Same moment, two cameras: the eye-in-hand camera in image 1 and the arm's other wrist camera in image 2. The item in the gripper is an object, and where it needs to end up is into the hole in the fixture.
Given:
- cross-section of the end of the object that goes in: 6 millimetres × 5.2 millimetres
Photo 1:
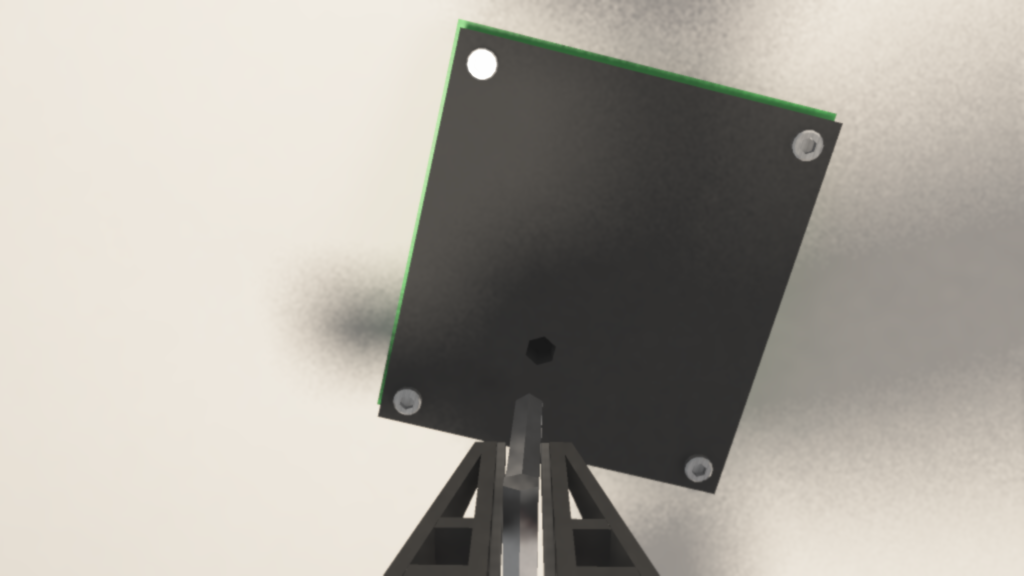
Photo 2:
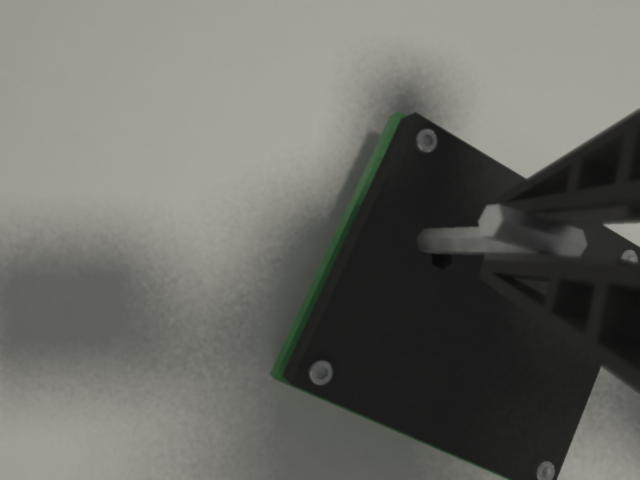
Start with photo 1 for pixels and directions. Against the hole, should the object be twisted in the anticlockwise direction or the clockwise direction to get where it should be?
clockwise
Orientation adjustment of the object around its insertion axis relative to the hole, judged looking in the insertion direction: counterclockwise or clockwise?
clockwise
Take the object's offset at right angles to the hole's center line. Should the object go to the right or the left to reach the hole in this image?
The right
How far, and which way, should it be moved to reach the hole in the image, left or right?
2.3 mm right
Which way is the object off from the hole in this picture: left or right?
left
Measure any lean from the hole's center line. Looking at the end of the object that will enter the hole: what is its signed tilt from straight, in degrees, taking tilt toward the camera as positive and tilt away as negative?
-5.2°
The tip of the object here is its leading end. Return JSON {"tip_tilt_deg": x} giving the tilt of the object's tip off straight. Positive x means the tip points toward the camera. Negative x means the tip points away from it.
{"tip_tilt_deg": -5.2}
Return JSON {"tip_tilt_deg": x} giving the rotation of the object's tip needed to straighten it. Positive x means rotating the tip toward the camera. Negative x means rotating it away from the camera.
{"tip_tilt_deg": 5.2}
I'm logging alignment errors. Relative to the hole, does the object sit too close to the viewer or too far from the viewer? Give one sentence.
It sits too far from the viewer.
